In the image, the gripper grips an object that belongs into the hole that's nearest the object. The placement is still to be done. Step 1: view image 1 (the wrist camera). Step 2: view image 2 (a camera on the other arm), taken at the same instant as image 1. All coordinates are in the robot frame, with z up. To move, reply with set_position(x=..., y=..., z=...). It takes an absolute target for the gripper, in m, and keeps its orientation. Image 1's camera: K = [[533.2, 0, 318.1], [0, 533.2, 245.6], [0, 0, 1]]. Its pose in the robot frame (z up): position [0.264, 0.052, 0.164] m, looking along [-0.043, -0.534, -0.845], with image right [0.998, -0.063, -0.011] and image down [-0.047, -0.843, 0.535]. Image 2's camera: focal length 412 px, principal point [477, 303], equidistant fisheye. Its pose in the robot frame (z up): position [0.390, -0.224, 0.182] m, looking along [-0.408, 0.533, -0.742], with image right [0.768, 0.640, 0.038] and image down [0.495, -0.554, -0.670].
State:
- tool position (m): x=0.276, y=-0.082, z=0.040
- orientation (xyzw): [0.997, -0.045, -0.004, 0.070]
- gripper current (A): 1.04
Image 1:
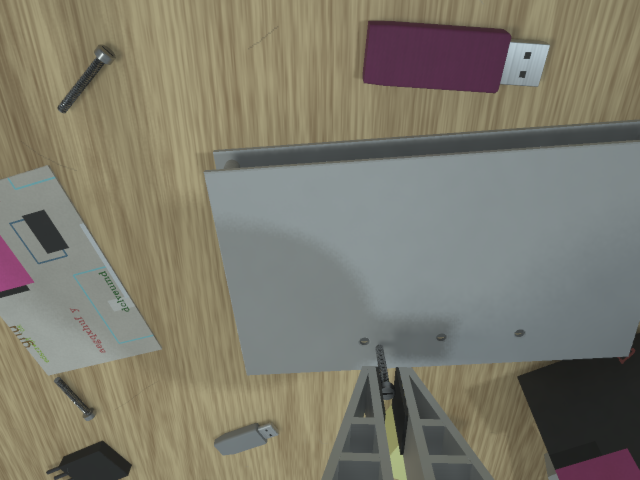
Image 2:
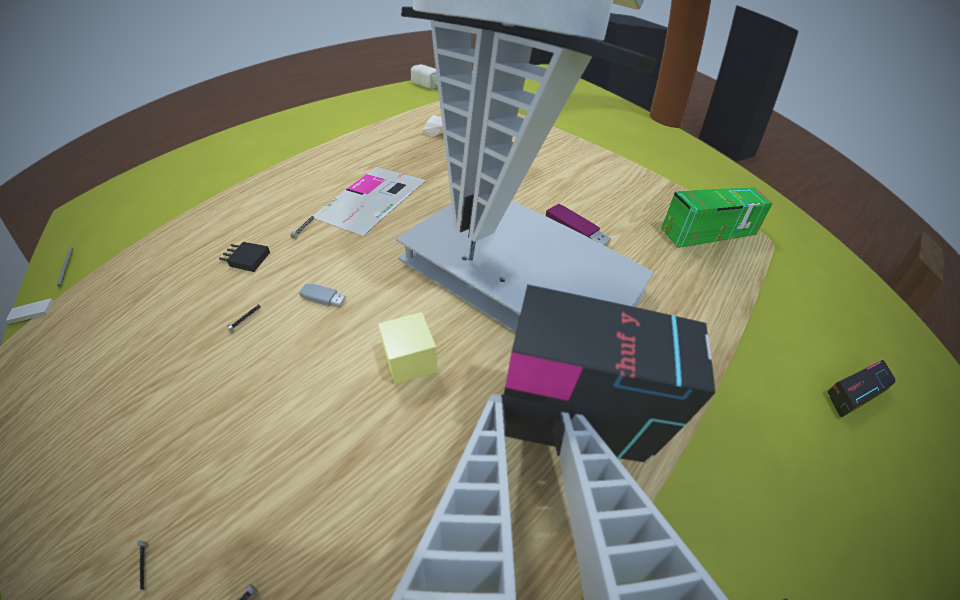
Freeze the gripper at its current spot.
set_position(x=0.276, y=-0.082, z=0.040)

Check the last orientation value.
[0.997, -0.045, -0.004, 0.070]

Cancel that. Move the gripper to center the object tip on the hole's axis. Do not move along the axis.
set_position(x=0.271, y=-0.081, z=0.040)
